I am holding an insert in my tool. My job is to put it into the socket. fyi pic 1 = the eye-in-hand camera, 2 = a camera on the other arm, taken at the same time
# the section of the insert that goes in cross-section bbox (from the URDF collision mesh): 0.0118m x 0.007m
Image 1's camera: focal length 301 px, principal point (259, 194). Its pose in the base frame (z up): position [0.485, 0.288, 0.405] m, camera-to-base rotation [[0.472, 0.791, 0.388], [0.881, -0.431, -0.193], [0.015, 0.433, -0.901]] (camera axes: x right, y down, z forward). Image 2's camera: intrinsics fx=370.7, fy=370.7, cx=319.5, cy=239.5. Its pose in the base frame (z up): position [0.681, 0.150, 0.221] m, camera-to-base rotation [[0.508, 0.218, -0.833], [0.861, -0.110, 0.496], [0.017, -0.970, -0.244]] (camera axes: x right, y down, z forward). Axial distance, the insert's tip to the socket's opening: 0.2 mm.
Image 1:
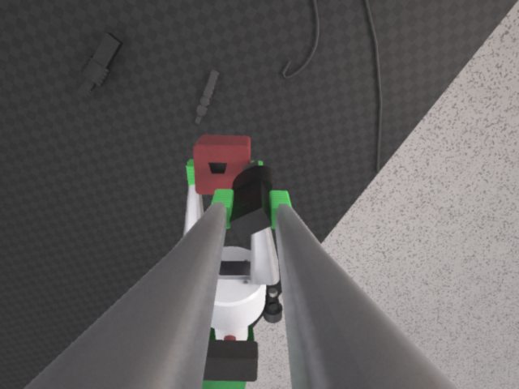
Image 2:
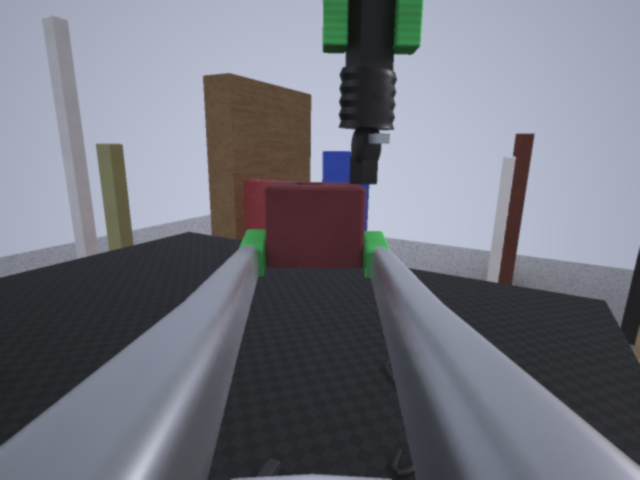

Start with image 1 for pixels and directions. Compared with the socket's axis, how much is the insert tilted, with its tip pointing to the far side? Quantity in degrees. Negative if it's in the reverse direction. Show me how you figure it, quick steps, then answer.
If it were straight, the insert would be seen about 18° from end-on
It's seen about 19° from end-on
Its tail end leans 19 - 18 = 1° to the far side, so its tip points to the near side
So: -1
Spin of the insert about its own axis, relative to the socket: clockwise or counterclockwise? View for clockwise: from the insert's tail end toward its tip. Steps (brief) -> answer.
Across its tip, its midline runs from (245, 170) to (259, 163)
Matched to the socket, that would run from (244, 166) to (260, 167)
So it's rolled about 29° counterclockwise
So: counterclockwise
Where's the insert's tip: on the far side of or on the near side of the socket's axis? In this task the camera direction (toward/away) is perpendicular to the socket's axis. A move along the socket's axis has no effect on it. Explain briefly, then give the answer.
Image 1: tip at (252, 167), socket at (217, 168)
Image 2: tip at (364, 183), socket at (309, 183)
Let g be the gap along the axis, d the offset away from image 1's camera, and s the offset to the right in image 1
s ≈ 23.8 mm
In image 1 it looks -9.1 mm out along the axis: 0.34 g + 0.93 d - 0.16 s = -9.1
In image 2 it looks 0.3 mm out along the axis: 1.0 g - 0.06 d - 0.01 s = 0.3
Solving: g = 0.2 mm, d = -5.8 mm
So: near side
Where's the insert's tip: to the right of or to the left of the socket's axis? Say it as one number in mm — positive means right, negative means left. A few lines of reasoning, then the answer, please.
Tip at (252, 167), socket at (217, 168)
Gap along the axis ≈ 0.2 mm
Pushed straight in, it lands at (252, 167)
Its miss has a component of 33.9 px right
Scale that way ≈ 1.42 px/mm
Offset = 33.9 / 1.42 = 23.9 mm
So: 23.9
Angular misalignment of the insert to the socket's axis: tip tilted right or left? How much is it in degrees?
0°
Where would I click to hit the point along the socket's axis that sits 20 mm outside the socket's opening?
(214, 178)
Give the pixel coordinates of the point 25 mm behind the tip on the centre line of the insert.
(252, 179)
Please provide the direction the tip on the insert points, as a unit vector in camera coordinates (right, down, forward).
[-0.01, -0.41, 0.91]
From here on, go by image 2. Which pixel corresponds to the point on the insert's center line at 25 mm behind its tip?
(367, 124)
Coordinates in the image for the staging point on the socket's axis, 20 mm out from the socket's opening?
(309, 136)
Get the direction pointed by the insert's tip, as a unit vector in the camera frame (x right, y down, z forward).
[-0.01, 0.98, 0.21]
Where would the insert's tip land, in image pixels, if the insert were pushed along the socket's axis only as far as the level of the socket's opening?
(364, 184)
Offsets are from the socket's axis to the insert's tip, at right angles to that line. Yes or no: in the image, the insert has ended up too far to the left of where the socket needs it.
No
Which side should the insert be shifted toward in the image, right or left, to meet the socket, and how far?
Left, 24.4 mm
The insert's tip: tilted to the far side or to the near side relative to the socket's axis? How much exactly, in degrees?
far side, 1°
